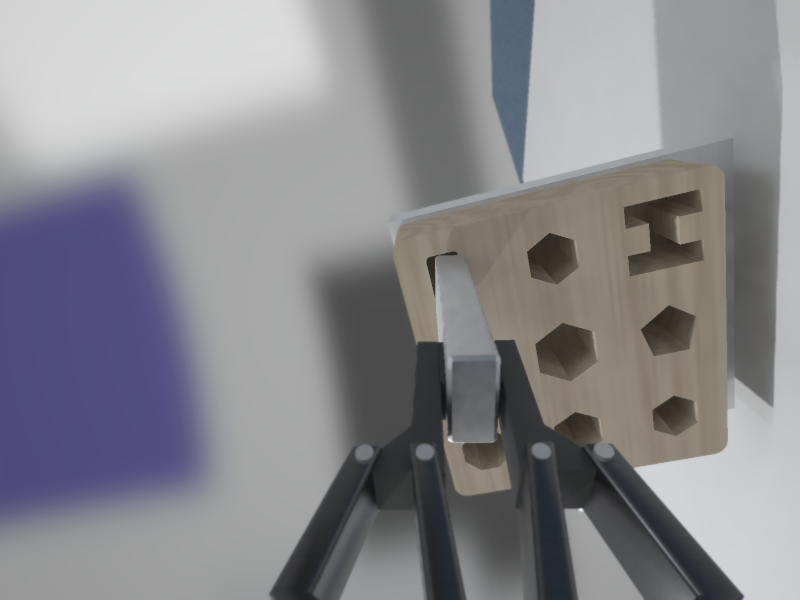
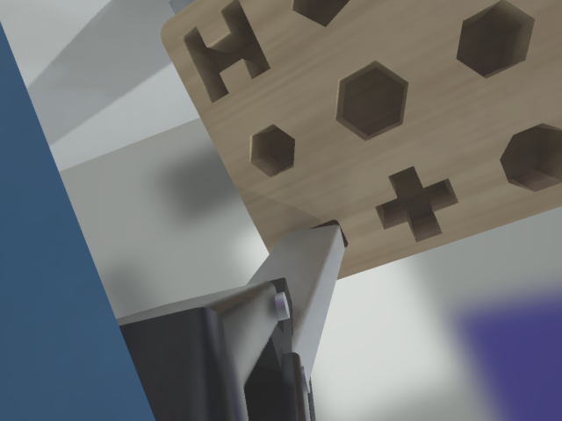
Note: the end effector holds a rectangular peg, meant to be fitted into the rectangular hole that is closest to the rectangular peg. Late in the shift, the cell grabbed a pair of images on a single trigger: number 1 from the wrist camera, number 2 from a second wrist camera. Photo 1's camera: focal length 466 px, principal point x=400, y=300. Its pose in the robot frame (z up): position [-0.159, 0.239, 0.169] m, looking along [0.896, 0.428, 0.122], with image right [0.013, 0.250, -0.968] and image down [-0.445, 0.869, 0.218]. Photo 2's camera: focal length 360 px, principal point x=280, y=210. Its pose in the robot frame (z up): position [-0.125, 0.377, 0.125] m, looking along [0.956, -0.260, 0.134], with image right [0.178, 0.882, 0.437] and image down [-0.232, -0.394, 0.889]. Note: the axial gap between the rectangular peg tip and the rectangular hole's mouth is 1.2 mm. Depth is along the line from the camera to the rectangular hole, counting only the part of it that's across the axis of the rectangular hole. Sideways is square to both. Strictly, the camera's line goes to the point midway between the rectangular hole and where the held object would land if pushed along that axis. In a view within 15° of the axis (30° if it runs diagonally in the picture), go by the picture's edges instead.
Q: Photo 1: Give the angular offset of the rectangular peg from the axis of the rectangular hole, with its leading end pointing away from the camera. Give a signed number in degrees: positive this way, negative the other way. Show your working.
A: If it were straight, the rectangular peg would be seen about 19° from end-on
It's seen about 19° from end-on
Its rear end leans 19 - 19 = 0°
So: 0

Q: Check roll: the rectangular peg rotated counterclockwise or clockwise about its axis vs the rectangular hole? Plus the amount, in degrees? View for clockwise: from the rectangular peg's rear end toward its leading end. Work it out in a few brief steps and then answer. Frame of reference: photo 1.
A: Across its leading end, its midline runs from x=437, y=283 to x=462, y=283
Matched to the rectangular hole, that would run from x=438, y=286 to x=462, y=280
So it's rolled about 12° clockwise
So: Clockwise, 12°
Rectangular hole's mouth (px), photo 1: x=447, y=283
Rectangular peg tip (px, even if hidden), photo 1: x=450, y=283
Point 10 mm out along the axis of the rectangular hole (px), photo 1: x=449, y=290
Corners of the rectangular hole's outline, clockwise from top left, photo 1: x=425, y=257, x=457, y=250, x=469, y=307, x=438, y=314
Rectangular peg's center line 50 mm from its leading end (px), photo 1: x=458, y=324
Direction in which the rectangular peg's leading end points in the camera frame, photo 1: [0.04, -0.36, 0.93]
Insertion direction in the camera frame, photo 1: [0.04, -0.36, 0.93]
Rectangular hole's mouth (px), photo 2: x=315, y=242
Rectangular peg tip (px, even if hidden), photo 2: x=314, y=241
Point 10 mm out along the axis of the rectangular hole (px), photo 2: x=312, y=249
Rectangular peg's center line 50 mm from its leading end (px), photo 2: x=291, y=286
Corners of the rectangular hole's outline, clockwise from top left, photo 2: x=283, y=239, x=336, y=218, x=349, y=246, x=296, y=265
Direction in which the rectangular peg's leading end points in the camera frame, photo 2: [0.26, -0.27, 0.93]
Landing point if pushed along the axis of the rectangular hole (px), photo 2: x=314, y=240
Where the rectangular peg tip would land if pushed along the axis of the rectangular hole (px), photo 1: x=450, y=282
